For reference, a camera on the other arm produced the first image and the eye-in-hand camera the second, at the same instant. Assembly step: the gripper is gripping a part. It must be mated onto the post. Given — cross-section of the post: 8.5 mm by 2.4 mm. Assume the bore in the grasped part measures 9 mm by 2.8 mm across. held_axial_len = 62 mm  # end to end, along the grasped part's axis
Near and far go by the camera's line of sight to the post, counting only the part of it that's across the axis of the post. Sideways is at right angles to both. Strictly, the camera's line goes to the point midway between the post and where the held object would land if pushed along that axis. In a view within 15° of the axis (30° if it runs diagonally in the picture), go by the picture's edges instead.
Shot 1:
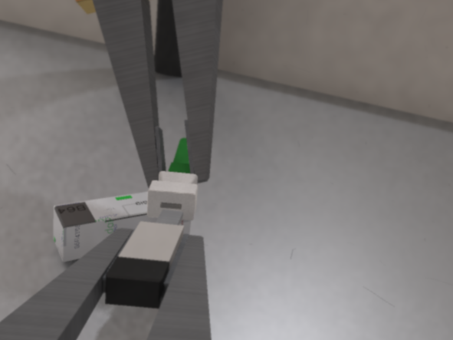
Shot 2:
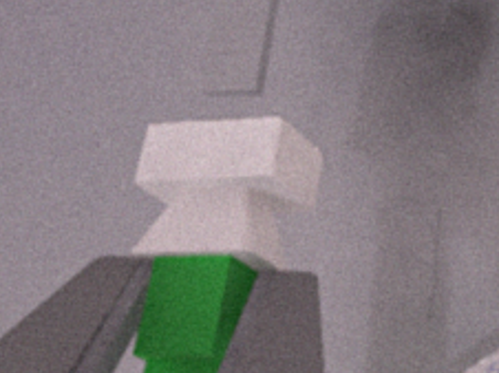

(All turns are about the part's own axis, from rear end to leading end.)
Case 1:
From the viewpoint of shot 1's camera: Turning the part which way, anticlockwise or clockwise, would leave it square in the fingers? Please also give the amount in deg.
21° anticlockwise

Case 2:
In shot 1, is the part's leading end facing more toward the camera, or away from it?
Toward
